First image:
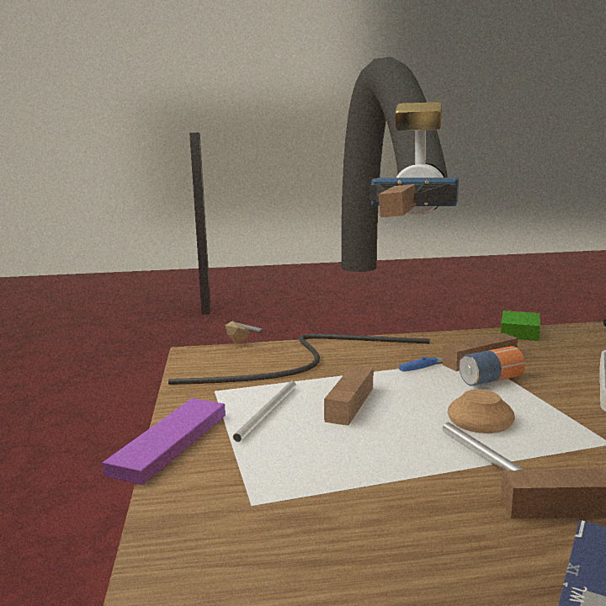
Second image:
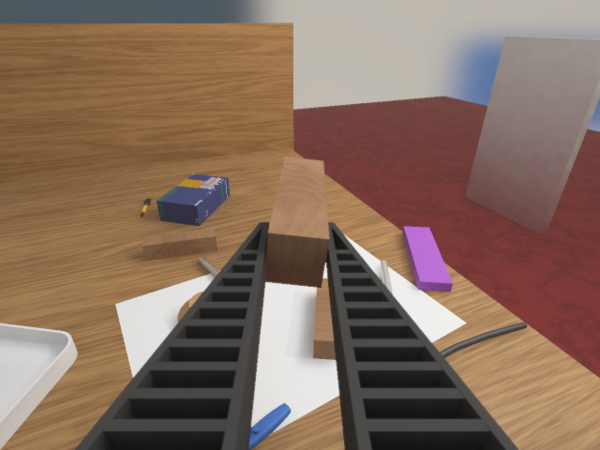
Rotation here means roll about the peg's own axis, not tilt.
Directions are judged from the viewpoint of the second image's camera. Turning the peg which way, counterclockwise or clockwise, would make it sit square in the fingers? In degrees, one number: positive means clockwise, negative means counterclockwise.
-6

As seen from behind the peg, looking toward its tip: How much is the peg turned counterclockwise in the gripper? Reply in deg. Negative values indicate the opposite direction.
-6

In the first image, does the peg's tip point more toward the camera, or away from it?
toward

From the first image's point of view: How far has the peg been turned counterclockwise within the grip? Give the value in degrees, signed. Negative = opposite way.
6

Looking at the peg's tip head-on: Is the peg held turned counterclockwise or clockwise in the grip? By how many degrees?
counterclockwise, 6 degrees
